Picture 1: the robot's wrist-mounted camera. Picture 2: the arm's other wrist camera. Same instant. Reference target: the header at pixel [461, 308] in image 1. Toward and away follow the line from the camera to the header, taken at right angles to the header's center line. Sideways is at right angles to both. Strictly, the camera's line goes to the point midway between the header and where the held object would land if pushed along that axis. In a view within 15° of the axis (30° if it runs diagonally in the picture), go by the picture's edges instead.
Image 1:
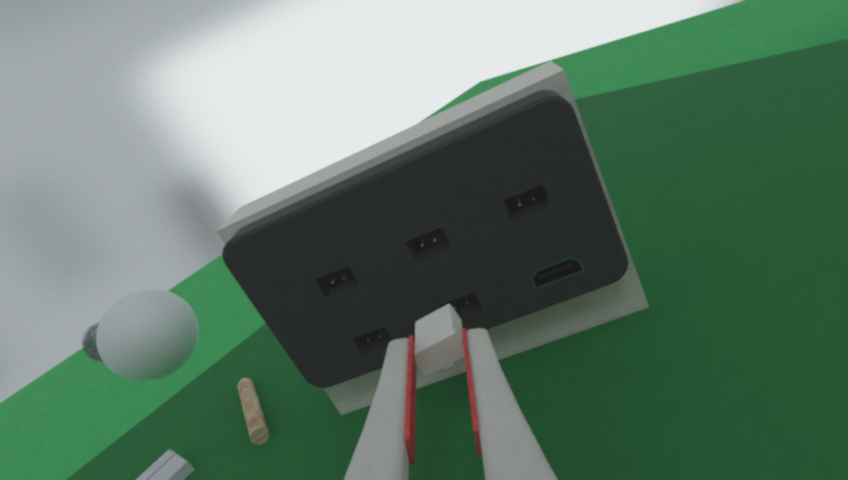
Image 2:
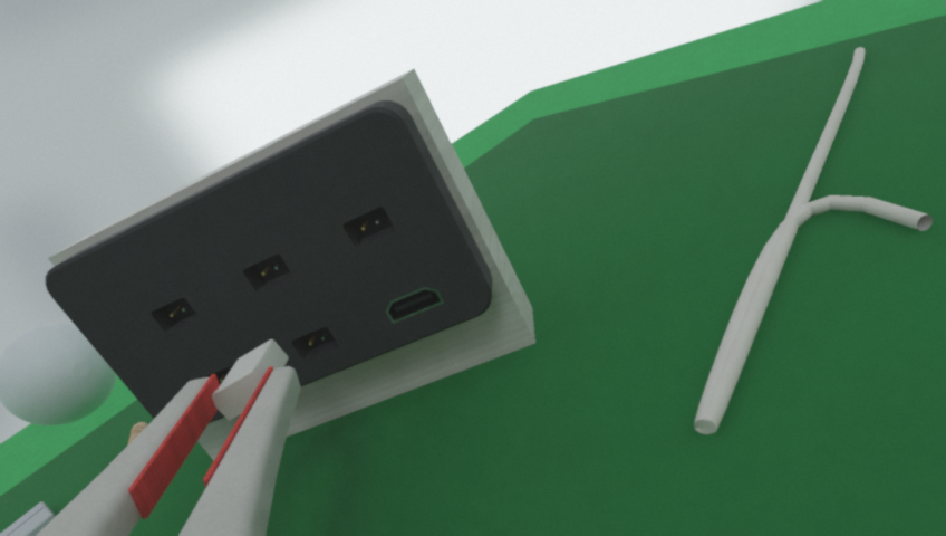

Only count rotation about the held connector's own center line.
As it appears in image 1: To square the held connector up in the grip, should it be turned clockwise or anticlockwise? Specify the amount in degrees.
23 degrees clockwise
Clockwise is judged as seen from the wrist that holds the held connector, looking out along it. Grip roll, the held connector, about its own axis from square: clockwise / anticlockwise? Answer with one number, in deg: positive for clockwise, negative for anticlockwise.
-23
